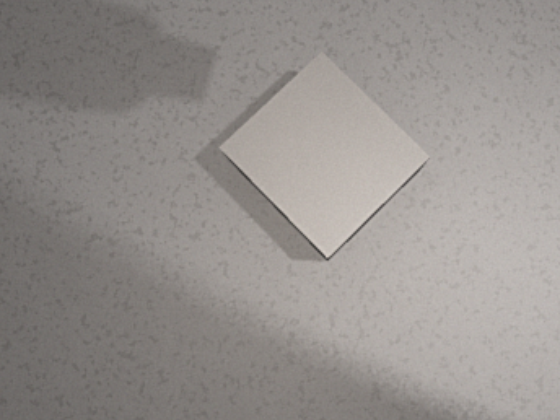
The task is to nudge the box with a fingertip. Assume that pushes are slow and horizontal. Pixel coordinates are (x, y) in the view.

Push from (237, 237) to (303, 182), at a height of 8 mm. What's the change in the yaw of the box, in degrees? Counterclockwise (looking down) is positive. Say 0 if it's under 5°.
0
